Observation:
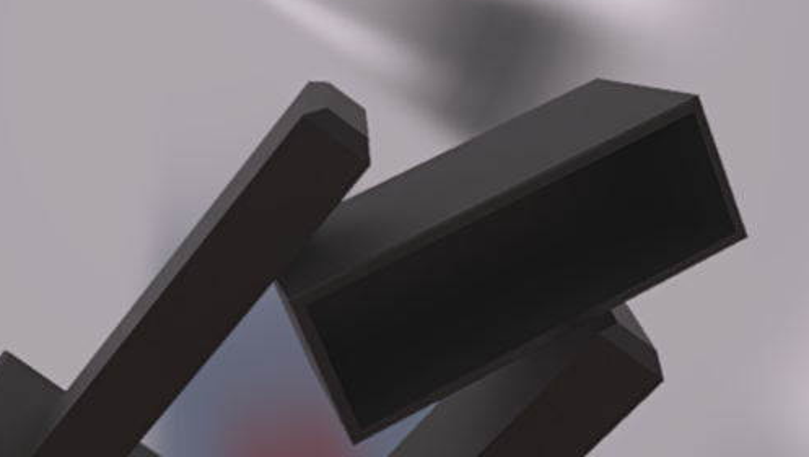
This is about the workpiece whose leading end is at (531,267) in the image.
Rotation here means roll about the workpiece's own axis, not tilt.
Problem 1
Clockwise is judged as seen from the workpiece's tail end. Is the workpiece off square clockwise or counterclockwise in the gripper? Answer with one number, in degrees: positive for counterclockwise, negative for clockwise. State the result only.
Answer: +30
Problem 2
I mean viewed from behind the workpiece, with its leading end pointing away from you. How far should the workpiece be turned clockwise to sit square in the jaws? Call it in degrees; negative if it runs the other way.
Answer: +30
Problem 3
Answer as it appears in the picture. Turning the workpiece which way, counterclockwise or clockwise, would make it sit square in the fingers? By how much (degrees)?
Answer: counterclockwise, 30°
